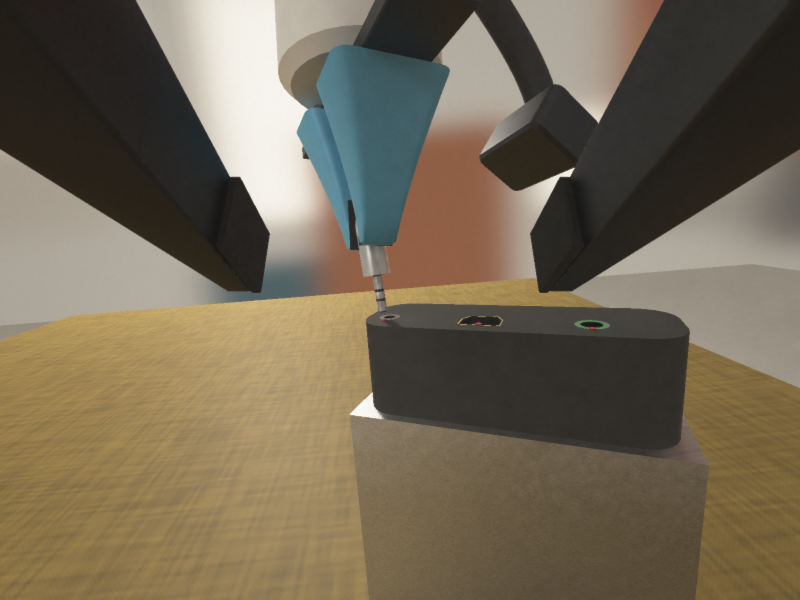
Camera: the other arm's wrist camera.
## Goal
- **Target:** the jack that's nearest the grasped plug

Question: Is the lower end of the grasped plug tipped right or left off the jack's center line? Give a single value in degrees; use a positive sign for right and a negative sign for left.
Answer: 4.7

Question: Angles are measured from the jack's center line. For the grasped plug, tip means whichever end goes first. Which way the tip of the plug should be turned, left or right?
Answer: It should be turned to the left.

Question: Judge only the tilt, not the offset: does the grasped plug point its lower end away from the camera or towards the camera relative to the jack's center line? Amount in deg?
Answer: towards, 10.9 deg

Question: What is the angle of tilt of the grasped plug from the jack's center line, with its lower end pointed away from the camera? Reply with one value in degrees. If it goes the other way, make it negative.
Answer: -10.9
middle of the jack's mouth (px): [389, 317]
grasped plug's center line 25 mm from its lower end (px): [372, 245]
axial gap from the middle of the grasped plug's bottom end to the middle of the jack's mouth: 2.0 mm
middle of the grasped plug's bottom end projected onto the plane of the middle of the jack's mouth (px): [383, 317]
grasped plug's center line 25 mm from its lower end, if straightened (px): [377, 245]
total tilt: 11.8 deg
